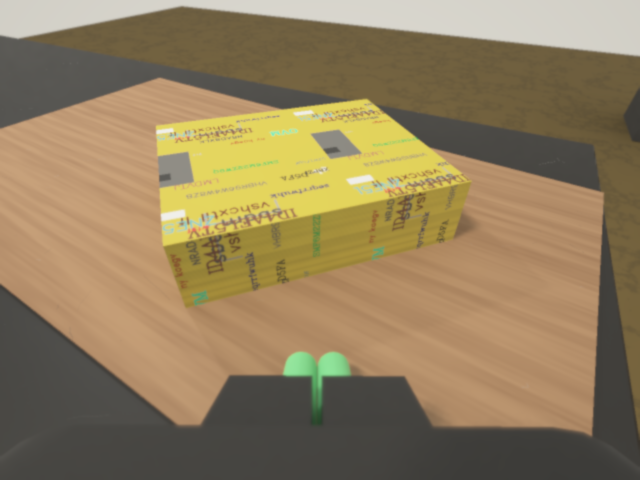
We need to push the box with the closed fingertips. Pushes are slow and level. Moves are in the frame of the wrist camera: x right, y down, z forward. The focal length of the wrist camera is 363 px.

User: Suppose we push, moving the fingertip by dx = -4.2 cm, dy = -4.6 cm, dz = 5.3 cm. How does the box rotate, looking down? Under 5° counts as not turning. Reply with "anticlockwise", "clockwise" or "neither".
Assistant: clockwise
